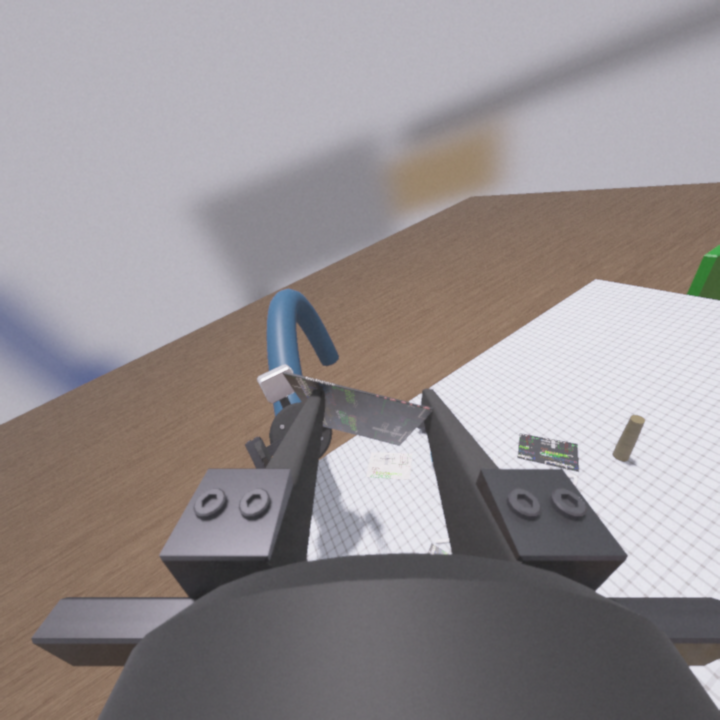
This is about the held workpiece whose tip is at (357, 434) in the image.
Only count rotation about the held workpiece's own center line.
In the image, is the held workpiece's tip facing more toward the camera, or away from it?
away

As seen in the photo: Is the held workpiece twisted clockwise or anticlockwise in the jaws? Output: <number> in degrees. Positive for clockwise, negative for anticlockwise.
14

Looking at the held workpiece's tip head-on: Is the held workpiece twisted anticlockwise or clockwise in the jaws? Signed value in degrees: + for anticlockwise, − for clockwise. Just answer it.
14
